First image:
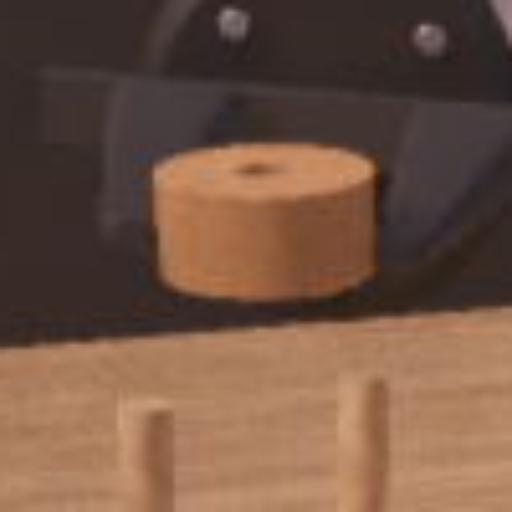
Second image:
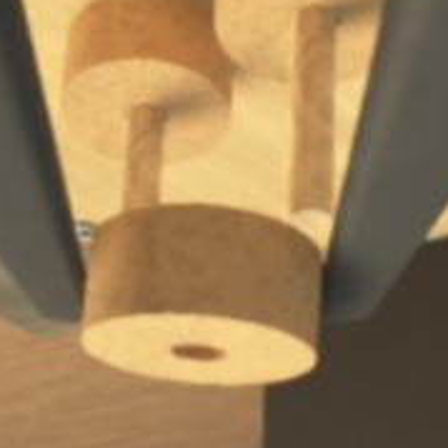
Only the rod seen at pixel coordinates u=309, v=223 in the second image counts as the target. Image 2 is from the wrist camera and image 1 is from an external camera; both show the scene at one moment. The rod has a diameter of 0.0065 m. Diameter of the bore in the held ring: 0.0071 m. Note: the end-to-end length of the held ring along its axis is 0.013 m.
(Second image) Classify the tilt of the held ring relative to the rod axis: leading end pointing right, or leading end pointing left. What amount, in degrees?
right, 2.5°
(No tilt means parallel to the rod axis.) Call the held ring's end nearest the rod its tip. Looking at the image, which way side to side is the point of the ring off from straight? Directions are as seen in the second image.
Right
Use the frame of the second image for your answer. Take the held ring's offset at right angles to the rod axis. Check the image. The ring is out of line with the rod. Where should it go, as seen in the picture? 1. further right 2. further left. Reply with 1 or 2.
1
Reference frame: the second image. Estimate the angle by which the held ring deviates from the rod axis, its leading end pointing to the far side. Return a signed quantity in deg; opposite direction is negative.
-6.4
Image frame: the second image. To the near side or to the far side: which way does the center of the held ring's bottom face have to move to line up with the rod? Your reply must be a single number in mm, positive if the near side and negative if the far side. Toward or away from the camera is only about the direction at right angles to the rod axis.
-11.6
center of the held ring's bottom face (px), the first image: (268, 270)
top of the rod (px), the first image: (365, 373)
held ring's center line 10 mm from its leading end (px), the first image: (264, 192)
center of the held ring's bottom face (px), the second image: (207, 251)
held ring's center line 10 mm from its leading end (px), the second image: (200, 331)
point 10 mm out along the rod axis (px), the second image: (308, 292)
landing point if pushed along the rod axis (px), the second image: (210, 173)
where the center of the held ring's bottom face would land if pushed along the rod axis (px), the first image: (268, 352)
